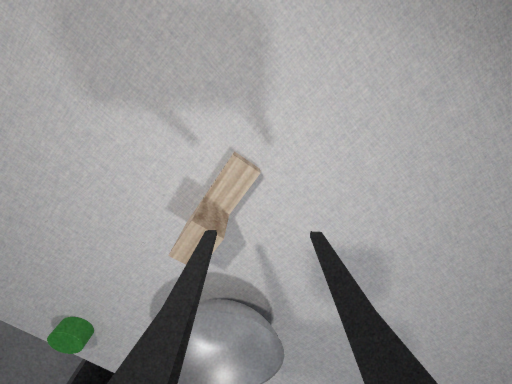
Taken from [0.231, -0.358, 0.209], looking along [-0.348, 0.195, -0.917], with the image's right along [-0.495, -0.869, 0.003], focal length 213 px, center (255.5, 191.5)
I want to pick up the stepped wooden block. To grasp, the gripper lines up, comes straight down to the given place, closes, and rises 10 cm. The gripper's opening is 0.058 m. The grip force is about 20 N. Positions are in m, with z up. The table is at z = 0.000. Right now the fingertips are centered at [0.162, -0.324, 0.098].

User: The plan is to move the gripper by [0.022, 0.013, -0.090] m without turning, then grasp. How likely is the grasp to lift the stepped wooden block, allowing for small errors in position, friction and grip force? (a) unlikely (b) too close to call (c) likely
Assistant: b

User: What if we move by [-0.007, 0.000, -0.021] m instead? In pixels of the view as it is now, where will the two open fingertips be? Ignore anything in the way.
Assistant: [226, 222] and [306, 223]

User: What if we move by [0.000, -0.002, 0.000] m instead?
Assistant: [218, 231] and [312, 232]

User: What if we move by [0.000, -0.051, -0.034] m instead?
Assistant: [283, 175] and [363, 176]

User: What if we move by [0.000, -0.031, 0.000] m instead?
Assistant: [260, 210] and [358, 211]
